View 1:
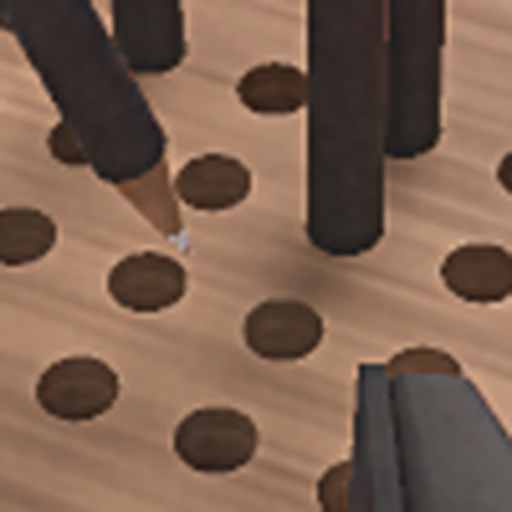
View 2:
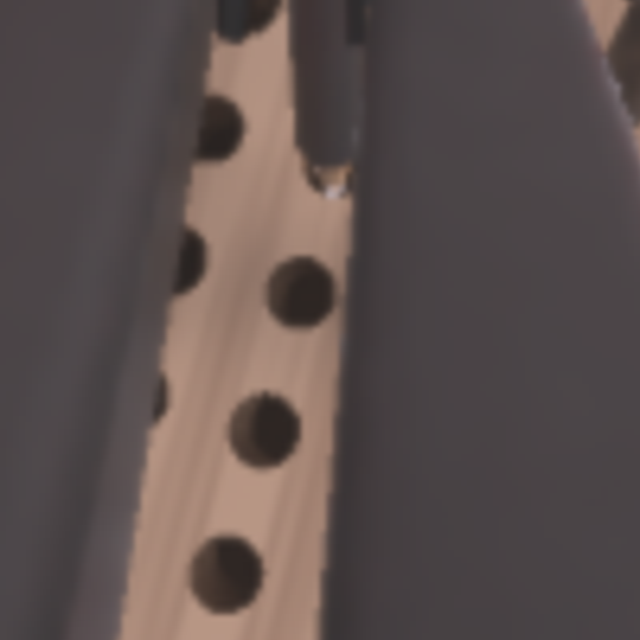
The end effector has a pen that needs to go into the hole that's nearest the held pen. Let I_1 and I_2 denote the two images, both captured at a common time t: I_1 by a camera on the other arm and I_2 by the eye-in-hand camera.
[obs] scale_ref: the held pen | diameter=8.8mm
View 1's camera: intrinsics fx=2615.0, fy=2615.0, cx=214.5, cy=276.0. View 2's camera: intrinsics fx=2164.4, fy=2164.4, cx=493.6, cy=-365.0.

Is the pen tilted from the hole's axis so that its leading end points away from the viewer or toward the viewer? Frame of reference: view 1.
Toward
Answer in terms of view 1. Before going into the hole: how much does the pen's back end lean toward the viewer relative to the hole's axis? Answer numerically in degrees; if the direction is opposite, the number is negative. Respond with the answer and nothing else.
-6.9
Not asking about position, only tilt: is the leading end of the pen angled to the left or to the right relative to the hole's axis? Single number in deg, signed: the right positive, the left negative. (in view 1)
20.3
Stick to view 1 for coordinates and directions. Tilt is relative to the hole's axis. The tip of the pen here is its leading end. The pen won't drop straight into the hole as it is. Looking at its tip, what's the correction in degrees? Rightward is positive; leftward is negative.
-20.3°
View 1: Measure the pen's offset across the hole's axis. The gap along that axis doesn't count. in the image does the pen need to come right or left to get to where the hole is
left
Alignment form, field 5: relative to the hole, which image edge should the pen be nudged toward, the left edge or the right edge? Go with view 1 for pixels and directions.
Left edge
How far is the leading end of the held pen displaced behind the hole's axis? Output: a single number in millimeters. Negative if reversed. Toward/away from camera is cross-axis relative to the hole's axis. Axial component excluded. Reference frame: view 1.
-1
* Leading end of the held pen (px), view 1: (187, 252)
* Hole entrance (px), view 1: (147, 282)
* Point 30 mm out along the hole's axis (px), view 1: (133, 96)
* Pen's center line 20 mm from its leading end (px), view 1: (114, 126)
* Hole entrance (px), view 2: (335, 160)
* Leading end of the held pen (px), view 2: (333, 195)
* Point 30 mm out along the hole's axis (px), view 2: (324, 135)
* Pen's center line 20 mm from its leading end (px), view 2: (330, 120)
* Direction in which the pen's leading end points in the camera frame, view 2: [-0.04, 0.65, 0.76]
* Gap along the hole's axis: 6 mm
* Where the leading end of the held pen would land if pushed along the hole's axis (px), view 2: (335, 199)
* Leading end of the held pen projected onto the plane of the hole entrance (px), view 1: (189, 287)
